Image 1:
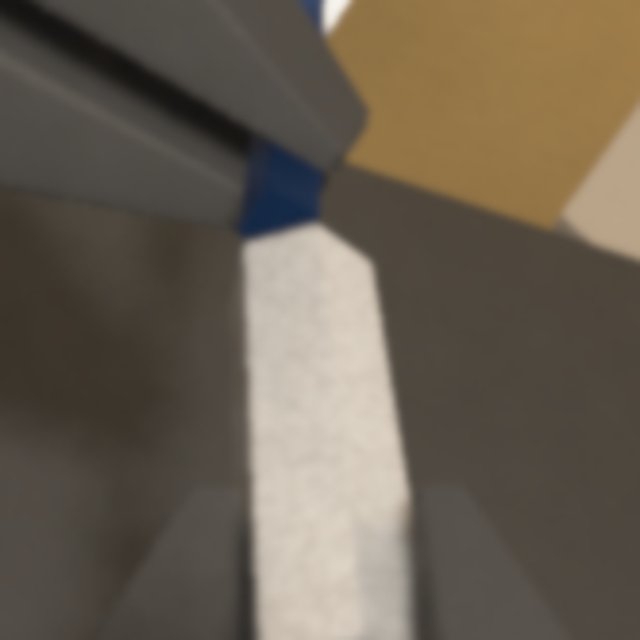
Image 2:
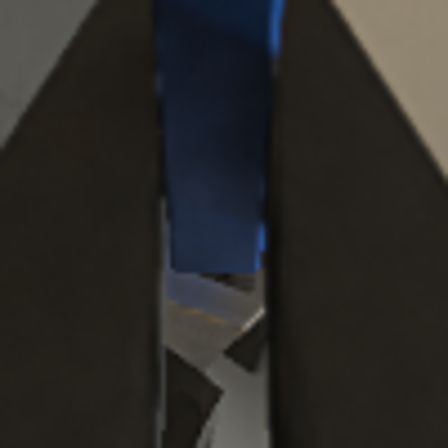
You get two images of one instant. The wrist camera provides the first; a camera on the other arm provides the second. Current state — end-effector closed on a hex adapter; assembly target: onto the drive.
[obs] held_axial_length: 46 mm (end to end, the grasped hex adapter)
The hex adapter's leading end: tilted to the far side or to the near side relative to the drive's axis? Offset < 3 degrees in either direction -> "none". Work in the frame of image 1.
Near side
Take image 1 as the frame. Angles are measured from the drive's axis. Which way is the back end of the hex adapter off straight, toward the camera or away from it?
Away from the camera, by 8°.
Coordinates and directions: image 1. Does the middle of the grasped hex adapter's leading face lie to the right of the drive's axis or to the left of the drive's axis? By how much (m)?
Right, 0.002 m
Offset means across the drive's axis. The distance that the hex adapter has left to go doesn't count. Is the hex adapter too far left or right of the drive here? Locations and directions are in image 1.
right
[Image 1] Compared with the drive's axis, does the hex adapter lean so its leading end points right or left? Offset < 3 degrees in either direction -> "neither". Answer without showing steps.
Left
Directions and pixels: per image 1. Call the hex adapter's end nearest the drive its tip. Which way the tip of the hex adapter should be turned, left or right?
It should be turned to the right.
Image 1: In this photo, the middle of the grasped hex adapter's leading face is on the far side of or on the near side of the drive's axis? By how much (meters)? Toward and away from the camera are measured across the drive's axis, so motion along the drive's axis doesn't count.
0.000 m
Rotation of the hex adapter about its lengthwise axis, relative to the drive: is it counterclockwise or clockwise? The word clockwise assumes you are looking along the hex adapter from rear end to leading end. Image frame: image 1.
Counterclockwise
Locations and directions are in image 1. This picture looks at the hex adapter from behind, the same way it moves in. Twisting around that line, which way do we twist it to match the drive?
Clockwise.
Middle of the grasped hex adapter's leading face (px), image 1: x=299, y=280
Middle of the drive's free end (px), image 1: x=278, y=224
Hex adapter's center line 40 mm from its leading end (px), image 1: x=330, y=630
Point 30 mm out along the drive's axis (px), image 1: x=263, y=394
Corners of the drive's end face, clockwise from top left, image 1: x=267, y=185, x=321, y=215, x=289, y=262, x=235, y=233
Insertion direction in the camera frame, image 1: [-0.03, -0.41, 0.91]
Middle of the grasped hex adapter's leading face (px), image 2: x=225, y=235
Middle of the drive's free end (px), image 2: x=215, y=225
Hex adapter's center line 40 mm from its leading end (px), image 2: x=190, y=293
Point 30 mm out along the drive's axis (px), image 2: x=215, y=330
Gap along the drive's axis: 0.010 m
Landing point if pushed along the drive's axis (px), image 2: x=225, y=192
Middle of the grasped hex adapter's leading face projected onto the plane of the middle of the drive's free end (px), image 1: x=302, y=229
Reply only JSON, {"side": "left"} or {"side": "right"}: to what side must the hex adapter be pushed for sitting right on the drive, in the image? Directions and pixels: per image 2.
{"side": "left"}
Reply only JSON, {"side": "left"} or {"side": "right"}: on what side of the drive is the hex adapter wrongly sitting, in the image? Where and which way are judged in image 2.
{"side": "right"}
